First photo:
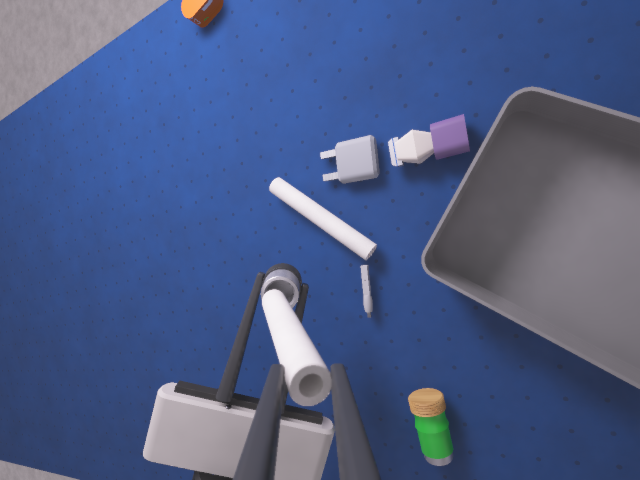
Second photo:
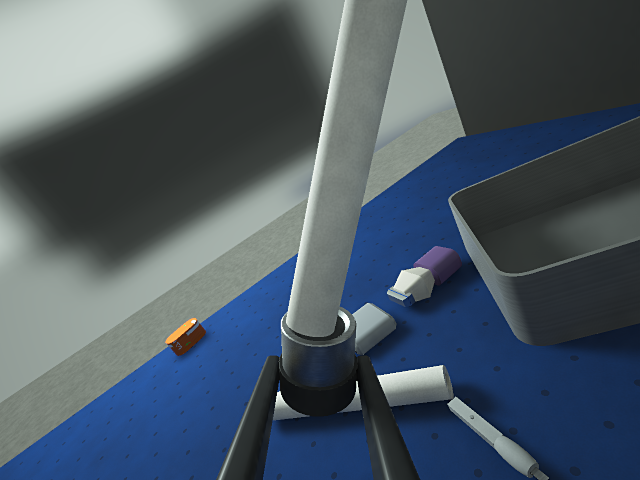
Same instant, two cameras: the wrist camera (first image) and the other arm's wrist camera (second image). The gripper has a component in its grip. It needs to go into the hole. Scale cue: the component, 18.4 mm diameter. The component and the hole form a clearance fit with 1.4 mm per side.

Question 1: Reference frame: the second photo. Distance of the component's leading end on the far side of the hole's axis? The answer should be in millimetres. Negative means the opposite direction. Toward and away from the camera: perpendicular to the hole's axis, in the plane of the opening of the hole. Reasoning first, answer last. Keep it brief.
The second photo: tip at [310, 324], hole at [318, 321]
The first photo: tip at [273, 301], hole at [279, 294]
Let g be the gap along the axis, d the offset away from the second photo's camera, and s the offset to the right in the second photo
s ≈ -3.2 mm
In the second photo it looks -1.1 mm out along the axis: 0.82 g + 0.57 d + 0.01 s = -1.1
In the first photo it looks 5.8 mm out along the axis: 0.36 g - 0.93 d + 0.02 s = 5.8
Solving: g = 2.4 mm, d = -5.4 mm
Answer: -5.4
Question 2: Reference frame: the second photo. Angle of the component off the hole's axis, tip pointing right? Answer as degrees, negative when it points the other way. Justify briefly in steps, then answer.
Tip at [310, 324]
50 mm back along its center line: [337, 191]
If it were straight, that would be at [310, 192]
The difference has a component of 27.8 px right
At about 3.04 px/mm, that's 27.8 / 3.04 = 9.1 mm
Its back end leans asin(9.1 / 50) = 10° that way, so its tip points left
Answer: -10
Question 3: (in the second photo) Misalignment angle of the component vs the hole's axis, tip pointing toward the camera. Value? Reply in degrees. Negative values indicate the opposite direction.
9
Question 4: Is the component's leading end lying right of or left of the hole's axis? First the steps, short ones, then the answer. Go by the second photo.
Tip at [310, 324], hole at [318, 321]
Gap along the axis ≈ 2.4 mm
Pushed straight in, it lands at [310, 329]
Its miss has a component of 8.3 px left
Scale that way ≈ 2.6 px/mm
Offset = 8.3 / 2.6 = 3.2 mm
Answer: Left
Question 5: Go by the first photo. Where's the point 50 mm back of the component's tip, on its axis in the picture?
[283, 322]
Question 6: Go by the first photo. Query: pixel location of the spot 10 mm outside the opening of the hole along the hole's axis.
[278, 299]
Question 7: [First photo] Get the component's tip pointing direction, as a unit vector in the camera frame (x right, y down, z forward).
[-0.24, -0.12, 0.96]
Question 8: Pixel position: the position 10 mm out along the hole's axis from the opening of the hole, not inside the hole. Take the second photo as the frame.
[318, 299]
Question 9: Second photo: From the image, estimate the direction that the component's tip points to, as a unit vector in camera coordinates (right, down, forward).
[-0.19, 0.96, 0.23]
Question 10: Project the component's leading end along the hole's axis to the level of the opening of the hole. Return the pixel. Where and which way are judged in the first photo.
[274, 300]
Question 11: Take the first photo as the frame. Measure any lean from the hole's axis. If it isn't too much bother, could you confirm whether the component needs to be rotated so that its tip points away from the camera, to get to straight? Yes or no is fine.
No
